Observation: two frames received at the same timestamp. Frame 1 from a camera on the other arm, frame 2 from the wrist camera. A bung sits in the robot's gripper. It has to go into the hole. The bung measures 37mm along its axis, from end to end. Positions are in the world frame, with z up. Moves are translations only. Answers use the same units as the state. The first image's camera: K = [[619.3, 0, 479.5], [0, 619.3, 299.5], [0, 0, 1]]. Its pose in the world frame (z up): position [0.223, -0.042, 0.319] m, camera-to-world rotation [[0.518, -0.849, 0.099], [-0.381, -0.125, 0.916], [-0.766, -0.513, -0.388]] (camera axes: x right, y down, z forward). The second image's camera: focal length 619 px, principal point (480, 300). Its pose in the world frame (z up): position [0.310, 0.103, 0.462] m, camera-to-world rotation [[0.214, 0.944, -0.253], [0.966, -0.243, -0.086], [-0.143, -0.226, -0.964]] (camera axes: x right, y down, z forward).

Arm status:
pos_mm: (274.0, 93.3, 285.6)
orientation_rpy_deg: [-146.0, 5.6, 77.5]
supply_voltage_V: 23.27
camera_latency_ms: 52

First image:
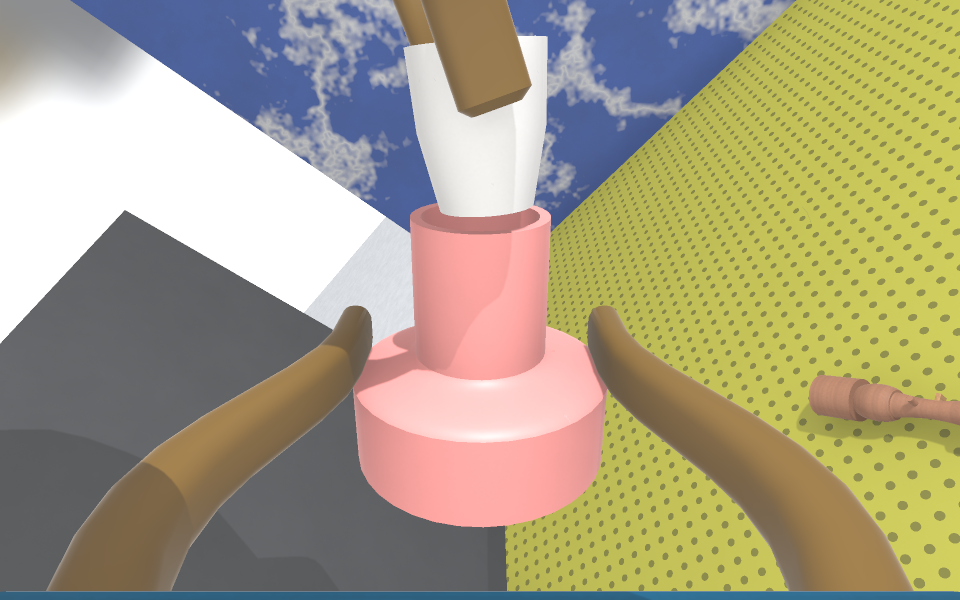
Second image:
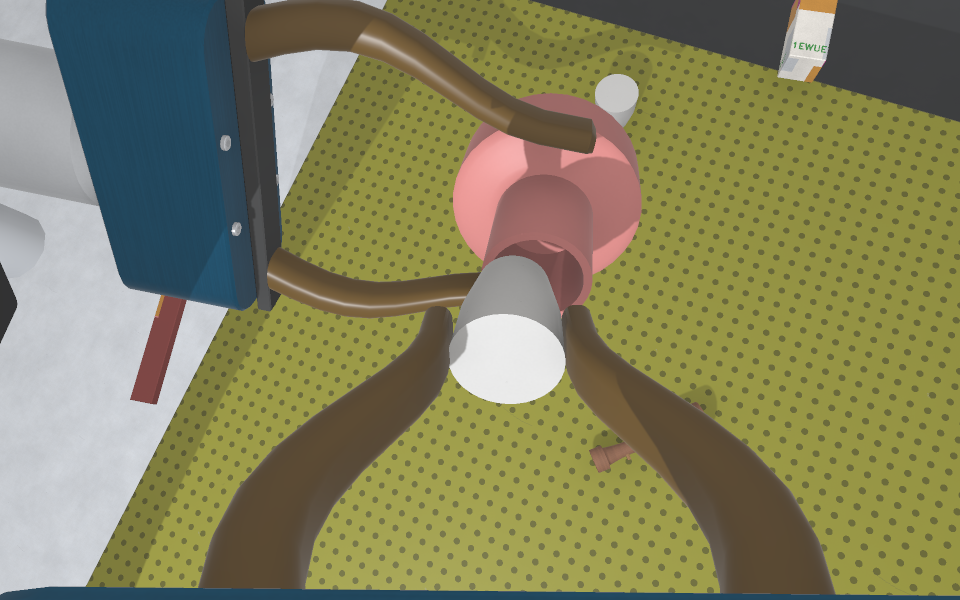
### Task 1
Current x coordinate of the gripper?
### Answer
274.0
